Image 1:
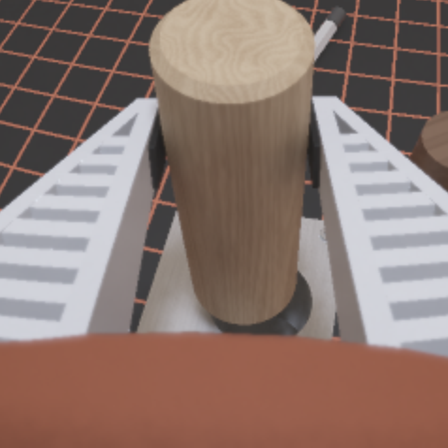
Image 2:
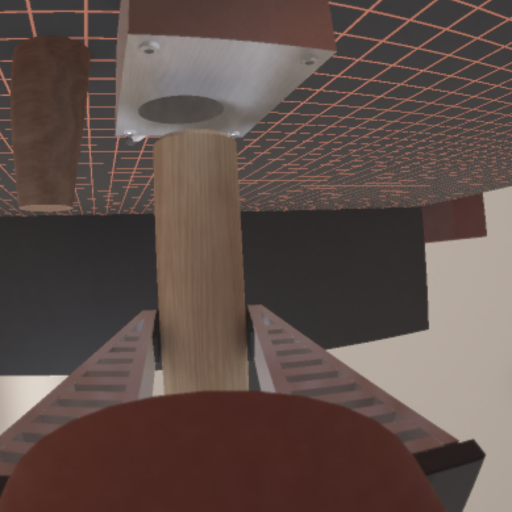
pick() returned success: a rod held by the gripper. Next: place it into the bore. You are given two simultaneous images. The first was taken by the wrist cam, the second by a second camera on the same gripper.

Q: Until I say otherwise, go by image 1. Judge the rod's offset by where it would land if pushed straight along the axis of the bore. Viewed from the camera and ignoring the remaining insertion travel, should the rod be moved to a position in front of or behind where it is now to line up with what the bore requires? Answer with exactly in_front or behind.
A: in_front
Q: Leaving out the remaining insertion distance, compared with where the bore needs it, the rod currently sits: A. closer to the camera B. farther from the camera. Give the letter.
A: B
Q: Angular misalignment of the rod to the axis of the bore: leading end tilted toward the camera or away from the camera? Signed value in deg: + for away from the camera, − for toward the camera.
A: 0
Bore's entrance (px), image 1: (260, 300)
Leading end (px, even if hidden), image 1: (244, 281)
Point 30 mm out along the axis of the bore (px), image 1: (259, 249)
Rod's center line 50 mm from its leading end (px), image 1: (238, 176)
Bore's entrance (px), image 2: (181, 110)
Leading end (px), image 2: (194, 139)
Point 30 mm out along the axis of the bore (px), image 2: (184, 197)
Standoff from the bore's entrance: 10.2 mm
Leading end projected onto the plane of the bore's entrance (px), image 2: (193, 111)
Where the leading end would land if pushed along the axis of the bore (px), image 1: (245, 296)
